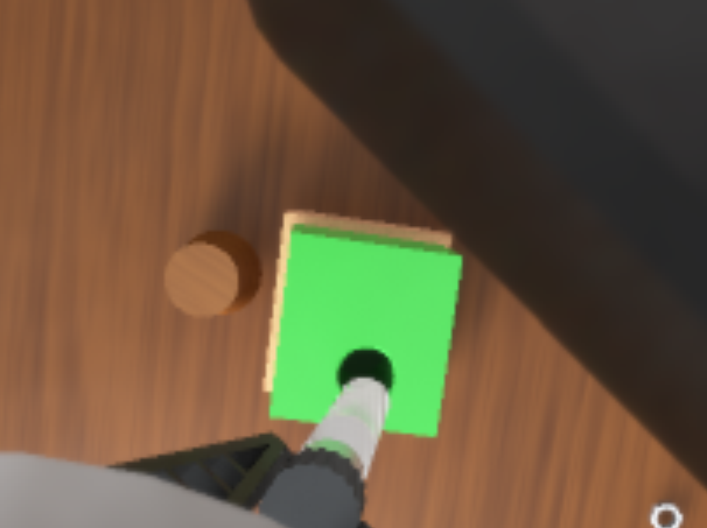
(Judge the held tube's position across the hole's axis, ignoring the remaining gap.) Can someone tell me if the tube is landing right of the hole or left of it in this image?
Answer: It's landing left of it.
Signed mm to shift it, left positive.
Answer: -2.7 mm
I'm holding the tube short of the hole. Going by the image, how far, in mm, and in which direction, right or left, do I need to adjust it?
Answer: 2.7 mm, right
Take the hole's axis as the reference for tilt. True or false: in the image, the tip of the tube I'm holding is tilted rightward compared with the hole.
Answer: True
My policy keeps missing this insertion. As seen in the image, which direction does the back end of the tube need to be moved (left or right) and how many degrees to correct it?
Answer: Right, 7 degrees
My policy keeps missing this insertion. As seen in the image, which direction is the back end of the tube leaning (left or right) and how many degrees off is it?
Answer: Left, 7 degrees
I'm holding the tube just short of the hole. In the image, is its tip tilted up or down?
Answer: Down
